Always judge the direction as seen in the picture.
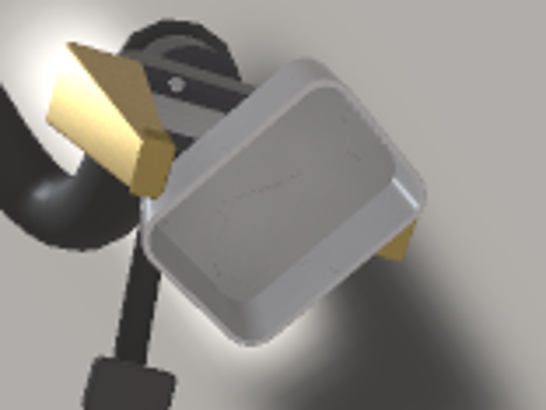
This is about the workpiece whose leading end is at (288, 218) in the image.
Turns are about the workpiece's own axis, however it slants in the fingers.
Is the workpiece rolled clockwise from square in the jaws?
Yes
